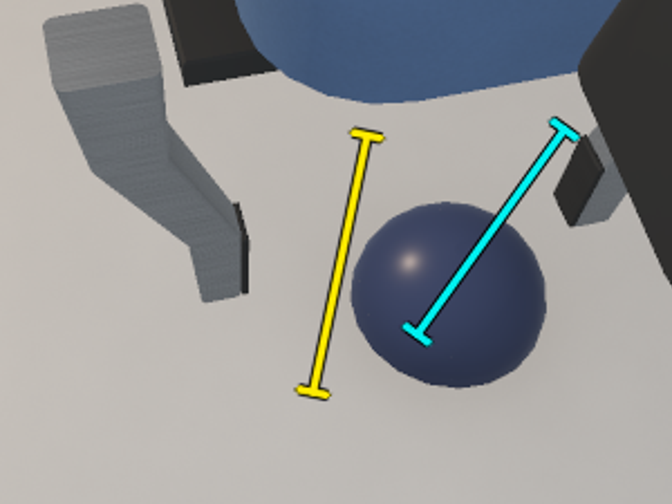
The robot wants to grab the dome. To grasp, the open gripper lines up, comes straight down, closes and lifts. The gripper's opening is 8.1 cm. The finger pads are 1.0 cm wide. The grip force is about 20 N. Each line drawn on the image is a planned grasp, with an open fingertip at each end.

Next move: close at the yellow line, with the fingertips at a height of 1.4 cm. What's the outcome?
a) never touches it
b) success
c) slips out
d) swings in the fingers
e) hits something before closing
a
